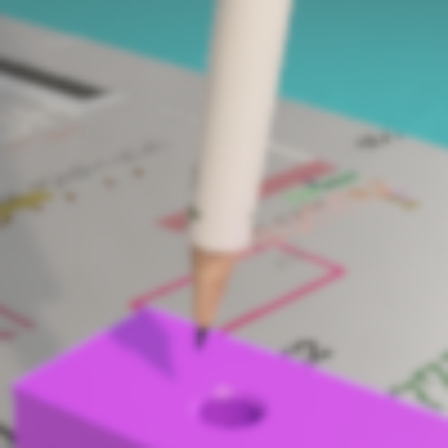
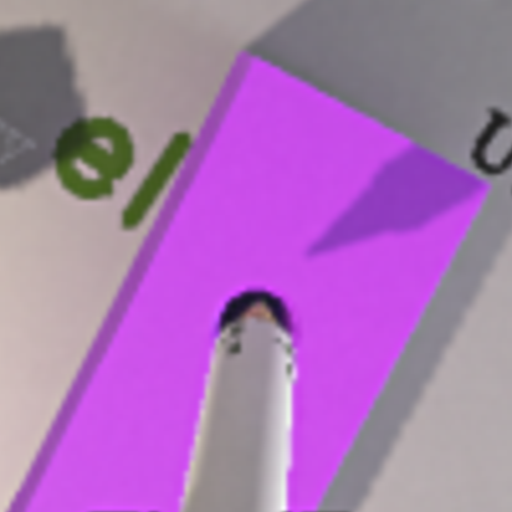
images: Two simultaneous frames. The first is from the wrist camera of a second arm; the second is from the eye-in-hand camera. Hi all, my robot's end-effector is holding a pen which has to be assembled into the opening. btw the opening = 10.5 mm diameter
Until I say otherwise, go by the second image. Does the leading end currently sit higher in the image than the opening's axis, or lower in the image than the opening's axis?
Higher

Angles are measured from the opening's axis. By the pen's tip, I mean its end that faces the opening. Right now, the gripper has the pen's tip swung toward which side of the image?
Right

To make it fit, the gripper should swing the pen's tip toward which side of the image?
Left

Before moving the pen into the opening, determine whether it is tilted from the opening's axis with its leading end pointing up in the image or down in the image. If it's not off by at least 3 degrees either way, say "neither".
Up

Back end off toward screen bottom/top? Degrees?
Toward screen bottom, 7°
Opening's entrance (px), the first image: (229, 407)
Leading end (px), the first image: (198, 349)
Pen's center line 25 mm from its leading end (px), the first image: (220, 214)
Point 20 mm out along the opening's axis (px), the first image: (234, 297)
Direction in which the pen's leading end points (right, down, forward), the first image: [-0.11, 0.82, 0.57]
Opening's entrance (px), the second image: (256, 328)
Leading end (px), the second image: (261, 303)
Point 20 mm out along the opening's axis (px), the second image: (267, 359)
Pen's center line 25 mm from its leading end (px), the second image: (252, 367)
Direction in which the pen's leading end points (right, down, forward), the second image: [0.00, -0.36, 0.93]
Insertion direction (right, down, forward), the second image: [-0.11, -0.24, 0.96]
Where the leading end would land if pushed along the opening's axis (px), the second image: (255, 290)
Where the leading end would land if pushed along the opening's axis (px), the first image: (196, 404)

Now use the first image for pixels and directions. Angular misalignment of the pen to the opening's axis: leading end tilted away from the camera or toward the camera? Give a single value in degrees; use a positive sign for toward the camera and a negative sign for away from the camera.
-7

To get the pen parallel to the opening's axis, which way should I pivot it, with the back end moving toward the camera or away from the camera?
Away
